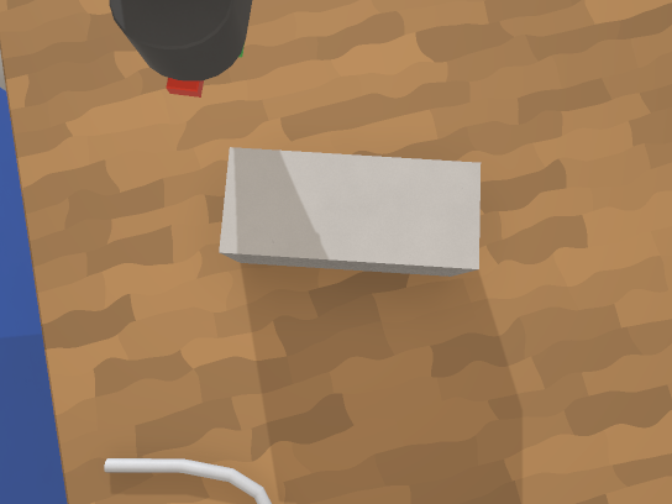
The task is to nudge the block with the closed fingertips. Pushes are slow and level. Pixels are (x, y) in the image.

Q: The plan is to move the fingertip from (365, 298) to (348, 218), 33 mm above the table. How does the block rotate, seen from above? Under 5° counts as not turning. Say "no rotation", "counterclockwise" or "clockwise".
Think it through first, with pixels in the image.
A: In the image, it goes mostly up.
The center of mass is at (349, 217).
The push's line passes through the center of mass.
Pushing up, through the center of mass, slides it with almost no turn.
Answer: no rotation
